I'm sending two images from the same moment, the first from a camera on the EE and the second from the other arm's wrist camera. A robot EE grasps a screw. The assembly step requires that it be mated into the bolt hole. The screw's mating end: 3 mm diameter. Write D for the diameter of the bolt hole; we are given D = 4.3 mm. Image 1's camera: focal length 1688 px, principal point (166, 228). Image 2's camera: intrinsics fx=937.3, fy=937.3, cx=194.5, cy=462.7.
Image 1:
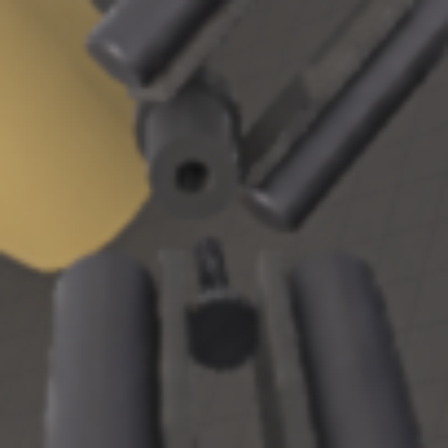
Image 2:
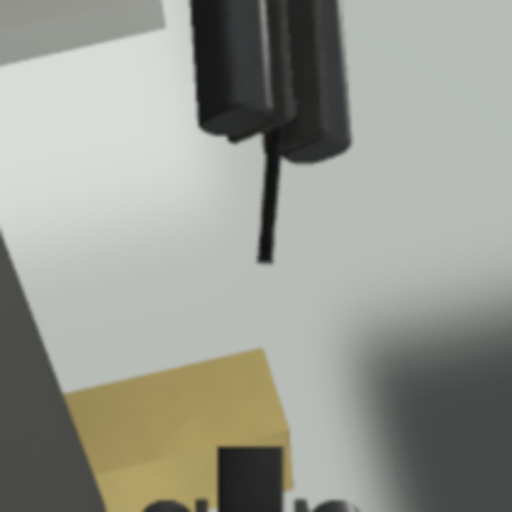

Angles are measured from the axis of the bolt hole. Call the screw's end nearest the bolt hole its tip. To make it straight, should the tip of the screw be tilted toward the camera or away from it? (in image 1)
The tip should be tilted 5.9° toward the camera.

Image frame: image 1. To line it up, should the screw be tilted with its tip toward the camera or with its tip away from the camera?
Tilt it 5.9° with its tip toward the camera.

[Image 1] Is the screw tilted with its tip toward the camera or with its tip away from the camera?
It's tilted 5.9° with its tip away from the camera.

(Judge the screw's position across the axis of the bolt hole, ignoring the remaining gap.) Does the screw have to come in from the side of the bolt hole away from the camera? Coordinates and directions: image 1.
No

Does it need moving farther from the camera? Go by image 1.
Yes.

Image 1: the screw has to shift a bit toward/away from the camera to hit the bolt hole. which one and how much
away, 3.2 mm
